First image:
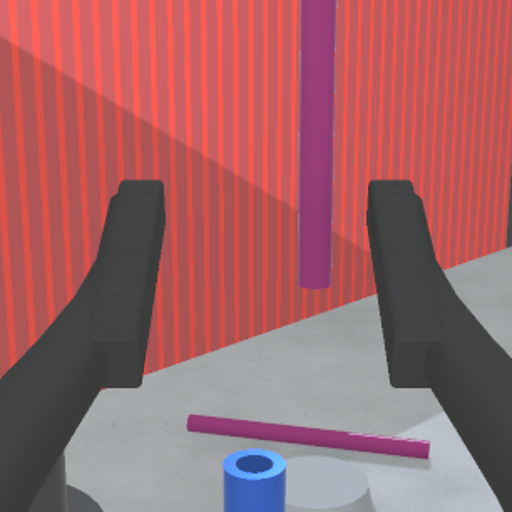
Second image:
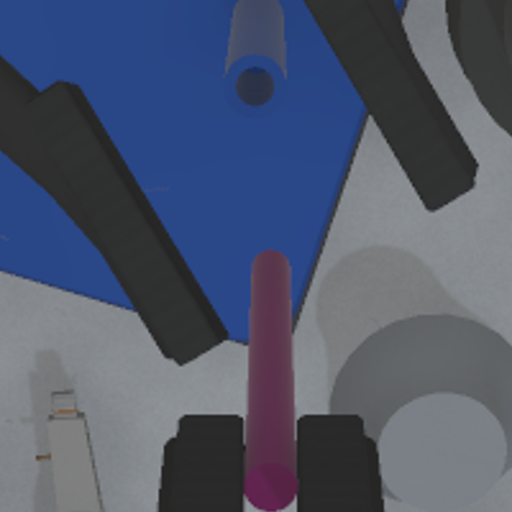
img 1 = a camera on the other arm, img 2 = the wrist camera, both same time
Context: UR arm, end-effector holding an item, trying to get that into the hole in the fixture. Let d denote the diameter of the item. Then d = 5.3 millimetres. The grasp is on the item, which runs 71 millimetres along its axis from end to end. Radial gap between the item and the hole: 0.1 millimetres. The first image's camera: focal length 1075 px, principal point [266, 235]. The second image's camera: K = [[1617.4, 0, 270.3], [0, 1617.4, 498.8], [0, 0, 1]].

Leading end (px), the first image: [314, 283]
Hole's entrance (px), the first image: [254, 463]
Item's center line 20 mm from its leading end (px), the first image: [316, 157]
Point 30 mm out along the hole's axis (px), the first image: [254, 265]
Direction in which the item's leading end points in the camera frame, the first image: [0.00, 0.96, 0.28]
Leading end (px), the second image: [270, 268]
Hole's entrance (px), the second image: [255, 86]
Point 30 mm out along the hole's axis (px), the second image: [253, 133]
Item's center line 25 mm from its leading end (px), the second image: [270, 328]
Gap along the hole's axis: 2.13 cm
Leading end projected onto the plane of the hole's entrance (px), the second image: [270, 225]
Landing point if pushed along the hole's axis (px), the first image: [312, 409]
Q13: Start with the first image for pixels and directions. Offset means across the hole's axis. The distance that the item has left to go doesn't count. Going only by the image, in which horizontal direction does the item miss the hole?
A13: Rightward
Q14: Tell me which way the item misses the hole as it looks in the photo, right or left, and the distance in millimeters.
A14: Right, 8.8 millimeters
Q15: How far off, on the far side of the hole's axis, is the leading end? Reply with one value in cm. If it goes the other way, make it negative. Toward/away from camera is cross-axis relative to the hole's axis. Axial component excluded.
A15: 1.86
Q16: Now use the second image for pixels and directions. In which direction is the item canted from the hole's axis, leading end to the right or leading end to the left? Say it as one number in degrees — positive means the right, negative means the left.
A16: 0
